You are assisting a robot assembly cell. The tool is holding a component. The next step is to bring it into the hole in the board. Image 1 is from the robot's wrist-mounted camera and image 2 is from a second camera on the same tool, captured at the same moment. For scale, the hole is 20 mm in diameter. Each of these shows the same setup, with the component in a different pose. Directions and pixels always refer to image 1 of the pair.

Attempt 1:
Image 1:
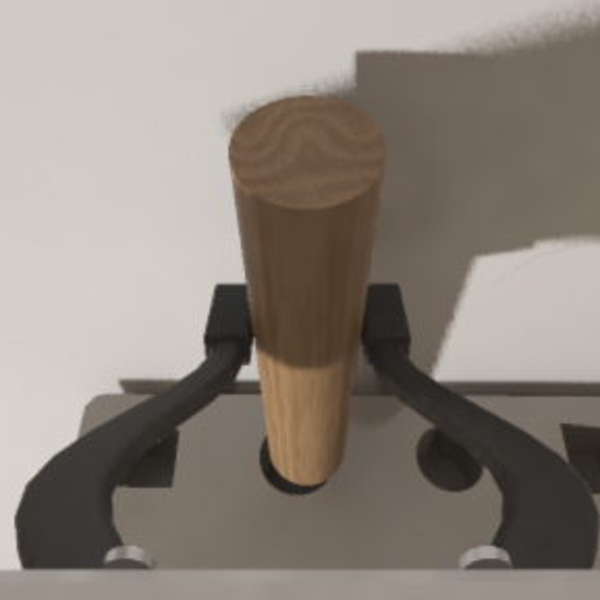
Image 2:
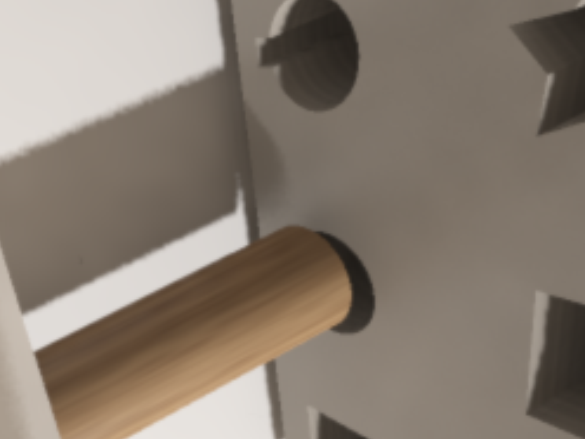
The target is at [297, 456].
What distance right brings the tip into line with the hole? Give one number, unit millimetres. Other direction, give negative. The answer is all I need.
-3
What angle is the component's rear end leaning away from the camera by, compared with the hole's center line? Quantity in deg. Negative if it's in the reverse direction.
0.0
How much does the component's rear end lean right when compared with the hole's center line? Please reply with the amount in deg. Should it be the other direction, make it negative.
0.0
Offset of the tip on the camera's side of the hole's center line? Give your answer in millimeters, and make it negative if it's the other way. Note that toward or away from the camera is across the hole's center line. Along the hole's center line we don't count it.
-1
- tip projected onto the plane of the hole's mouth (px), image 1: [307, 451]
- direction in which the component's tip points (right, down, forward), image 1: [0.00, 0.59, 0.81]

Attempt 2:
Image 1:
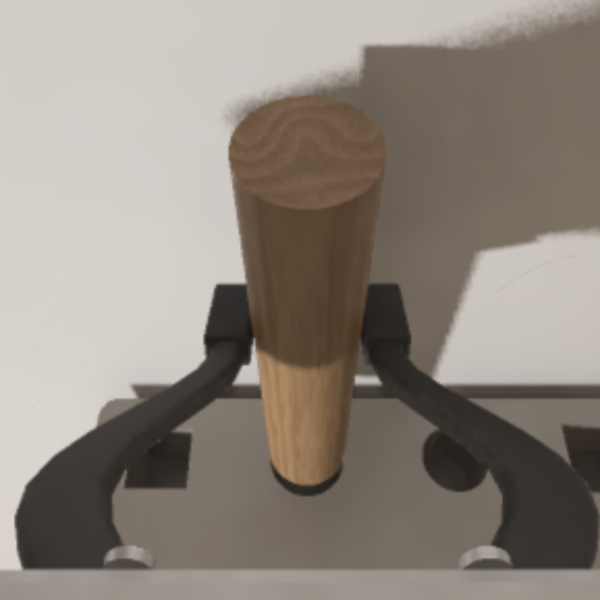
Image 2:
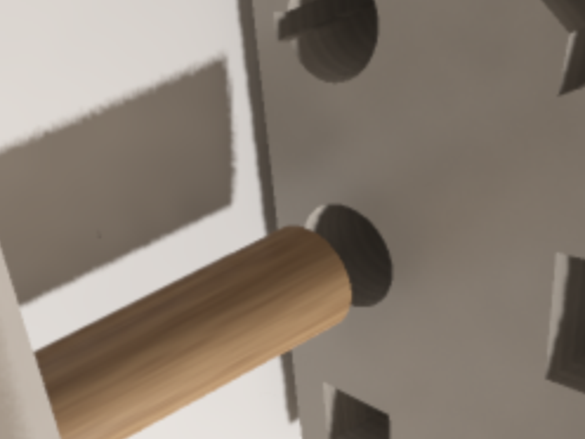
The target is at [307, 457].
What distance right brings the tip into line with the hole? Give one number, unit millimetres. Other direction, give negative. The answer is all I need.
0
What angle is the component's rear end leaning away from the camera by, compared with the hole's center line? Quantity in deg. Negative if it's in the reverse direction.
0.0
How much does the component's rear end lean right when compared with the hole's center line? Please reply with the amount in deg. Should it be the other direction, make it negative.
0.0
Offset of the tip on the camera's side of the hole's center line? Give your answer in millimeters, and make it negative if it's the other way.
0
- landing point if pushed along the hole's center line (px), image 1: [307, 457]
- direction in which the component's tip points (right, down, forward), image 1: [0.00, 0.59, 0.81]

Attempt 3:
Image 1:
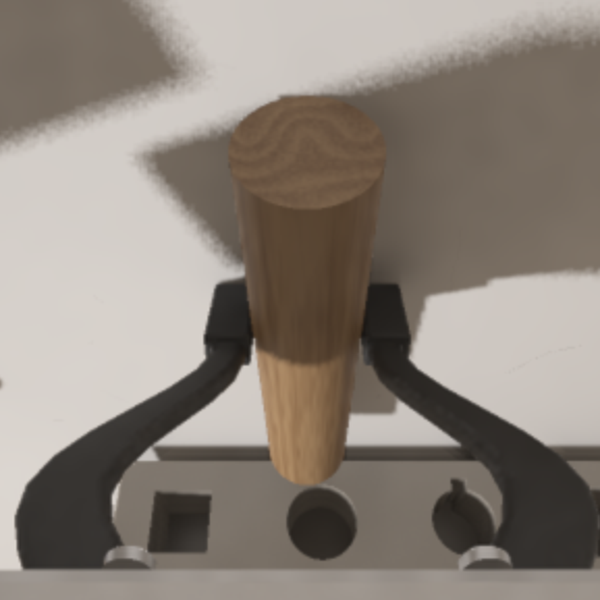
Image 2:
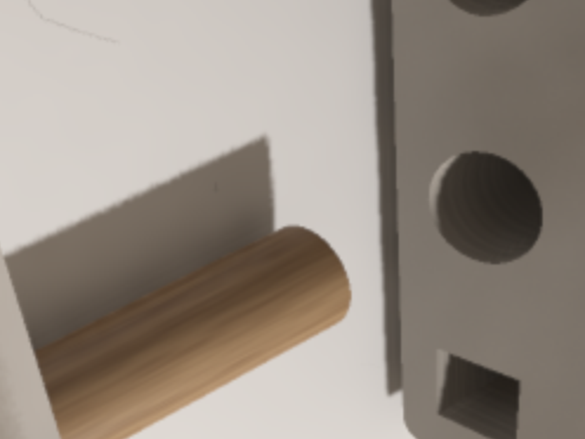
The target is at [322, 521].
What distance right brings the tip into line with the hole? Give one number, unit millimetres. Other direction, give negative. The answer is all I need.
4
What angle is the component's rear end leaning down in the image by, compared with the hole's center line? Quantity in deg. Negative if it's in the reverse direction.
0.0
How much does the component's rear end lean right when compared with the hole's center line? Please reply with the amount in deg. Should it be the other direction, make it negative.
0.0
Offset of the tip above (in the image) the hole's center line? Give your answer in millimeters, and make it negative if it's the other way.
12
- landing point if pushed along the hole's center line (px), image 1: [307, 478]
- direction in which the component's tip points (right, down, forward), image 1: [0.00, 0.59, 0.81]

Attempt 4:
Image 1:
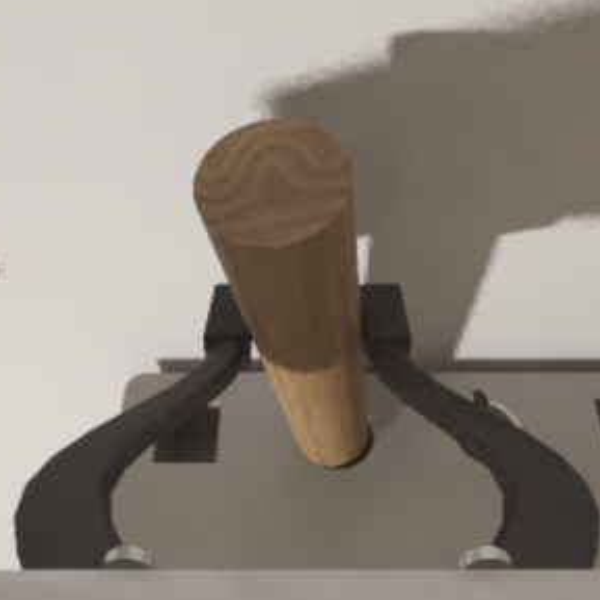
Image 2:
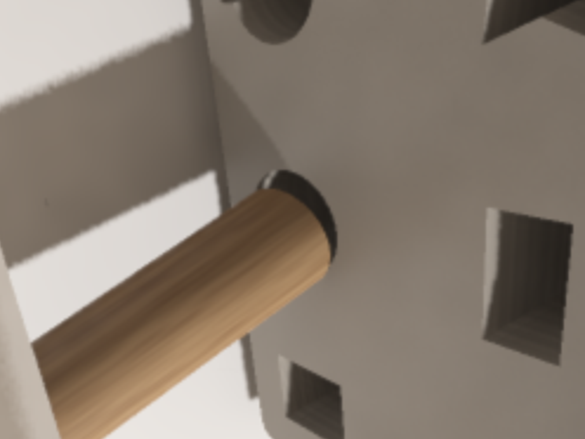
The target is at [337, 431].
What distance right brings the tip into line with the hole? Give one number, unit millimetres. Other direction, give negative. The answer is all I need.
2
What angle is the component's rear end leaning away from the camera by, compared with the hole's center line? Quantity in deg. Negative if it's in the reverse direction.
-5.5
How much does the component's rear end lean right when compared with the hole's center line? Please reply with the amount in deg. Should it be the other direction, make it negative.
-5.0
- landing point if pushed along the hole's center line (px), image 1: [330, 431]
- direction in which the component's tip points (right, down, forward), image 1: [0.10, 0.52, 0.85]

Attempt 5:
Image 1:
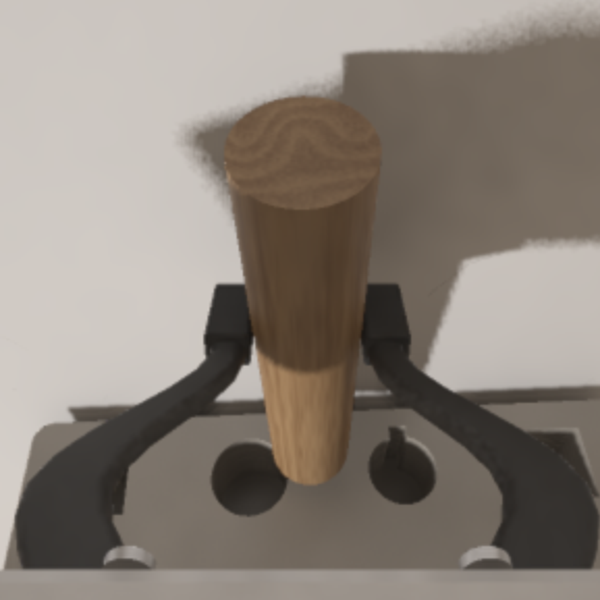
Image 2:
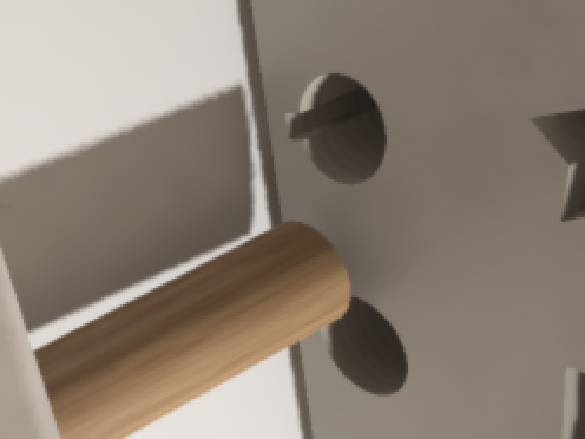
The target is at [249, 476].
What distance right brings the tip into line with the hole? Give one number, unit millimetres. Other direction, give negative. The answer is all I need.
-16
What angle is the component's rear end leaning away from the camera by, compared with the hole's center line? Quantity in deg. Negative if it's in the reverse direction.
-1.9
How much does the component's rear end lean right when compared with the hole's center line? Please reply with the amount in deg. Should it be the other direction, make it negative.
-0.9
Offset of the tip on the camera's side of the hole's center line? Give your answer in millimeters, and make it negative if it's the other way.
-4
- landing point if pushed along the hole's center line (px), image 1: [310, 454]
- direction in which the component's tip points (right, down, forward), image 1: [0.01, 0.59, 0.81]

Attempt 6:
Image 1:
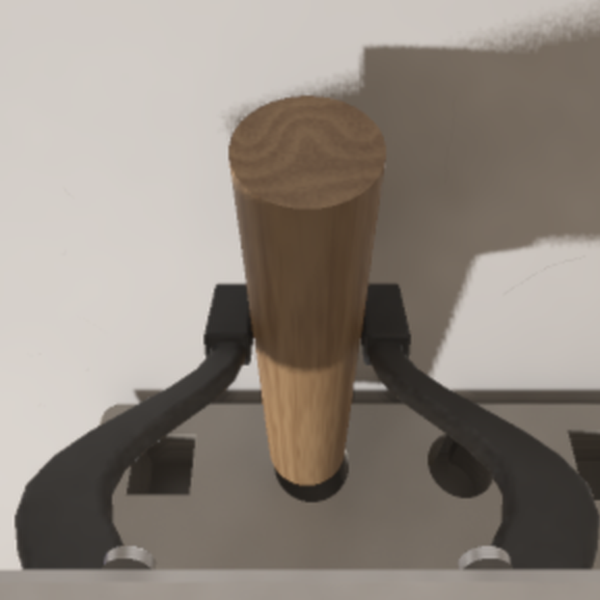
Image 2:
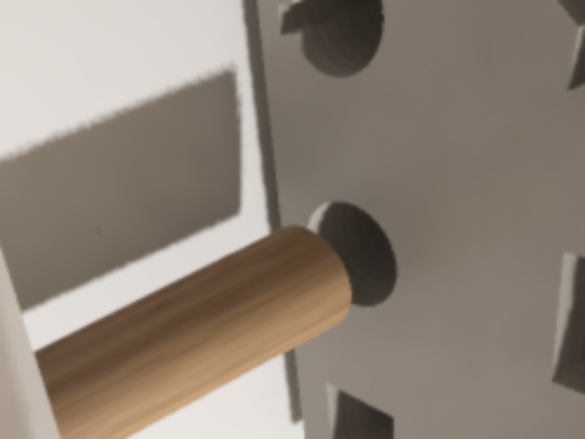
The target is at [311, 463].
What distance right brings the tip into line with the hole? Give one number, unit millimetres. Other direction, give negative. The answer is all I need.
1
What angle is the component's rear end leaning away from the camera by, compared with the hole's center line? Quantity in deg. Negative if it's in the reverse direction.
-1.0
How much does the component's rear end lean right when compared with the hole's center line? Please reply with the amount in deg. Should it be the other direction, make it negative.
-0.1
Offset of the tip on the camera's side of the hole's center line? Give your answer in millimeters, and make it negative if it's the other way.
-2
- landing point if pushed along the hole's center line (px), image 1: [307, 457]
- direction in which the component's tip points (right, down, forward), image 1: [0.00, 0.59, 0.81]
